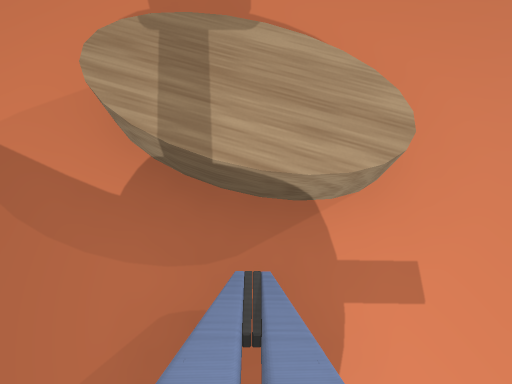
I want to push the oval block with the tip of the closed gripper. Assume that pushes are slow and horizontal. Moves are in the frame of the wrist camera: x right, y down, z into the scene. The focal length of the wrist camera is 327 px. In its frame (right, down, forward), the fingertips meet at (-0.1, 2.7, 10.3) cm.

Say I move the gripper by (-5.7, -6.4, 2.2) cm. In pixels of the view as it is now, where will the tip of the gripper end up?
(103, 93)

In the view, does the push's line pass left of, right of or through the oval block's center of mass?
Left of it

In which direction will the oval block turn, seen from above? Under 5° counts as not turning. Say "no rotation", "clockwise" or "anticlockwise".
clockwise
